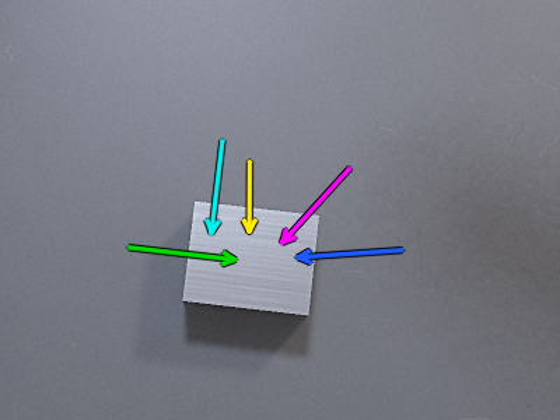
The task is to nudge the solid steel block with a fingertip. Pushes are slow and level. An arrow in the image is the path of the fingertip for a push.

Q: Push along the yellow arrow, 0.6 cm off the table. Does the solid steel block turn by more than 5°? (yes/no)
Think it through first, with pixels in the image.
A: The push goes from (249, 161) to (249, 231).
In the image, it goes mostly down.
The center of mass is at (250, 262).
The push's line passes through the center of mass.
Pushing down, through the center of mass, slides it with almost no turn.
Answer: no
